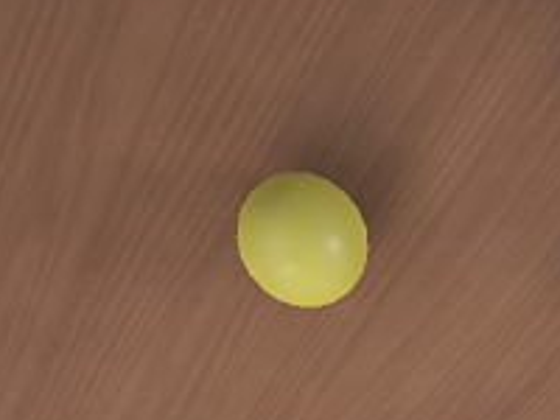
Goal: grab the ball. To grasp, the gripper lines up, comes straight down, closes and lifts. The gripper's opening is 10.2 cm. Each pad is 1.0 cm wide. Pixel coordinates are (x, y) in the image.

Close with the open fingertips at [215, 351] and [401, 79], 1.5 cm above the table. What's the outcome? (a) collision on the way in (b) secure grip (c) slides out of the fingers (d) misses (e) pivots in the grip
b
